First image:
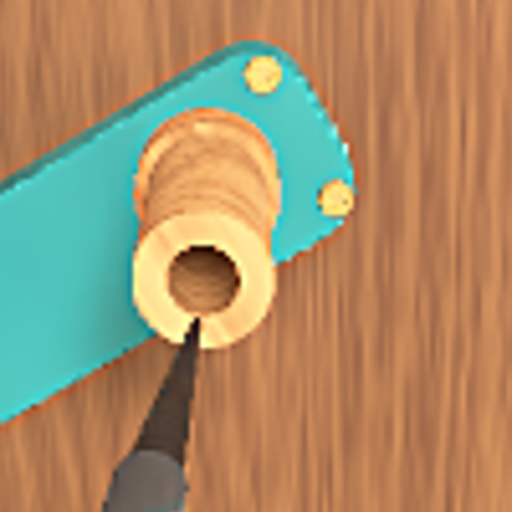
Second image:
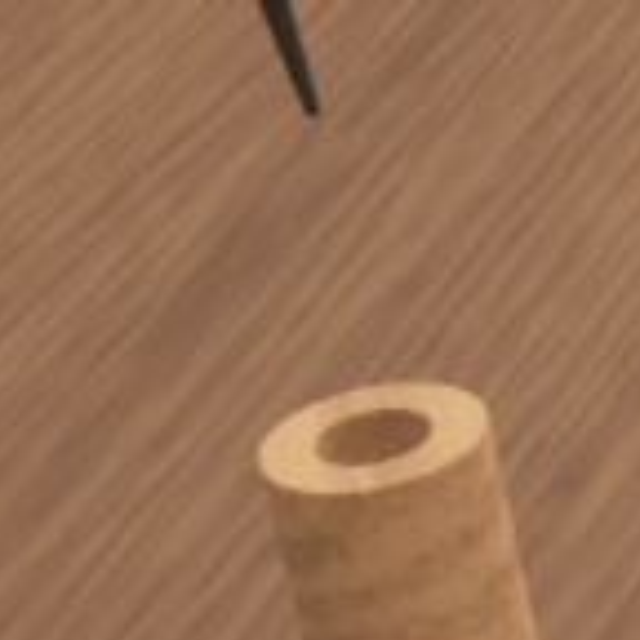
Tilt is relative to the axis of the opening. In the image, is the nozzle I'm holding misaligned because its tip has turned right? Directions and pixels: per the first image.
Yes
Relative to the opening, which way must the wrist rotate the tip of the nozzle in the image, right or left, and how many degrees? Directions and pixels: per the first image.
Left, 4.8 degrees
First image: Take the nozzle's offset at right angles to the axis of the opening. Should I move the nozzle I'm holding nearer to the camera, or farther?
I should move it farther.
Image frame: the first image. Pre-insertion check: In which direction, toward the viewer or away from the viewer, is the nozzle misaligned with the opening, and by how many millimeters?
Toward the viewer, 3.4 mm
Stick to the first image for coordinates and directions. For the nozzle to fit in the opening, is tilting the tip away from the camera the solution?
Yes
